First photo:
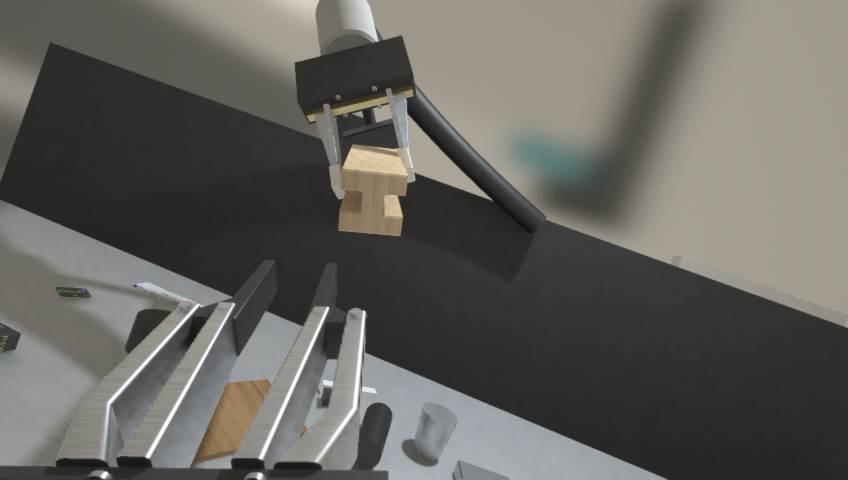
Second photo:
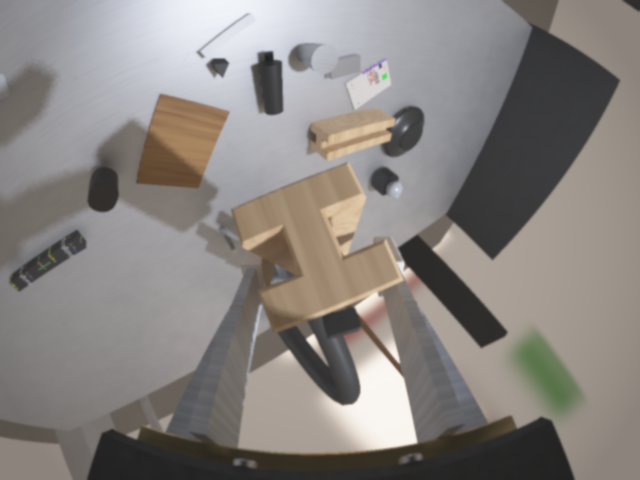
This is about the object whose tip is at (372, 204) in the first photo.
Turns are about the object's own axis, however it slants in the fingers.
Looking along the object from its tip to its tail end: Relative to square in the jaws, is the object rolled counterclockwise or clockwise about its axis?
clockwise
